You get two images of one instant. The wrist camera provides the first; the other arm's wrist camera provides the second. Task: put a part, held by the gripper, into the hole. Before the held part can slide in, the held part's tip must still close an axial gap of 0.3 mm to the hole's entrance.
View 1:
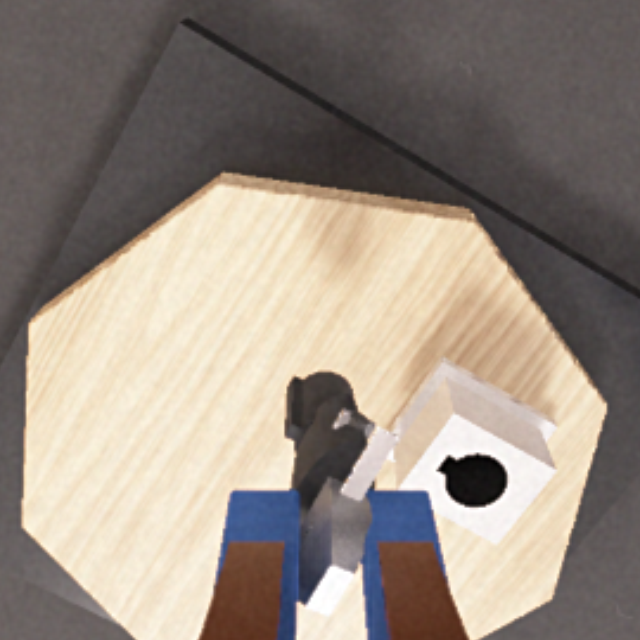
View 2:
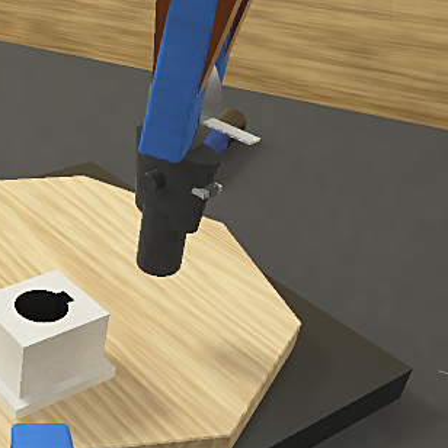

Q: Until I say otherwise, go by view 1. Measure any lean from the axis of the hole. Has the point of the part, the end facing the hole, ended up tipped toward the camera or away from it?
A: Toward the camera

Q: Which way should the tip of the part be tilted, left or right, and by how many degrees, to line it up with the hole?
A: Right, 2 degrees

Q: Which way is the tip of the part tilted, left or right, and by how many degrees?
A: Left, 2 degrees

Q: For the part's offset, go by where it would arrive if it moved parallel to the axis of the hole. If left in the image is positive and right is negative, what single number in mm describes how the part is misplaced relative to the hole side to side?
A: +23 mm

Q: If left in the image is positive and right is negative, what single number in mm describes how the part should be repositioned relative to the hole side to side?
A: -23 mm

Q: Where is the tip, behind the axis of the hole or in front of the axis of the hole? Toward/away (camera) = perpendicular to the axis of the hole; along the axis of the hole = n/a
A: in front

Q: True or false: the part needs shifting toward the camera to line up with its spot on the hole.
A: False

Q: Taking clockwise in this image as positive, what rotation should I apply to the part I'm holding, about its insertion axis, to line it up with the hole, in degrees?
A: +5°

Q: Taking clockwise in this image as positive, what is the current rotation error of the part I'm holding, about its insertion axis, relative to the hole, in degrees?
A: -5°
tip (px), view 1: (324, 395)
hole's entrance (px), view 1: (476, 481)
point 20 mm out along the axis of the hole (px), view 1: (493, 558)
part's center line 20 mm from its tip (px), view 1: (326, 466)
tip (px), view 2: (158, 264)
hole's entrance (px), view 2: (41, 305)
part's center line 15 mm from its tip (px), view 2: (167, 202)
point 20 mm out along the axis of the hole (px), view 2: (49, 217)
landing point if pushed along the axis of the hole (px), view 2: (157, 265)
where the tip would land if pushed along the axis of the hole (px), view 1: (324, 394)
